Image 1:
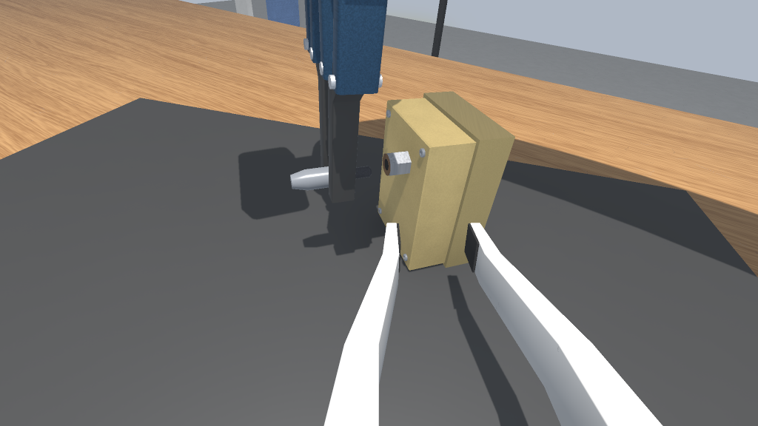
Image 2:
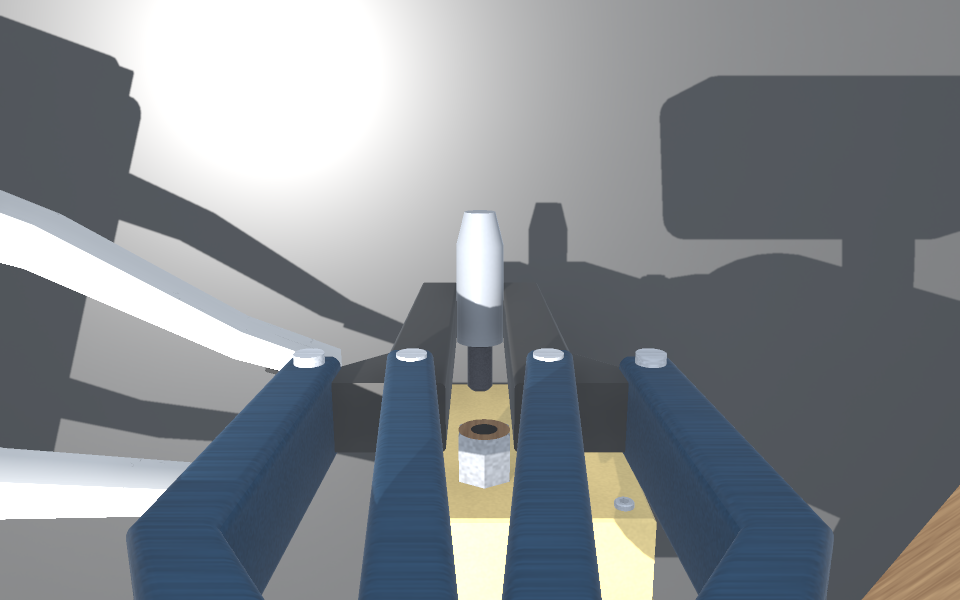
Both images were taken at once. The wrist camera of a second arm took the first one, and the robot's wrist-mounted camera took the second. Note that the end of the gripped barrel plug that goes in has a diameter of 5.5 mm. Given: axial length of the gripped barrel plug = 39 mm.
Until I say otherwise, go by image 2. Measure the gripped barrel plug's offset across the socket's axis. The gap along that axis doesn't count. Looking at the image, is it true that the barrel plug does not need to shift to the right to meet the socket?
No

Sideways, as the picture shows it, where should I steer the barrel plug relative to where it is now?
Further right

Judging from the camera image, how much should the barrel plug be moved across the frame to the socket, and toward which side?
0.9 mm toward the right

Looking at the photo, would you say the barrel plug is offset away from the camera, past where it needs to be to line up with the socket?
Yes
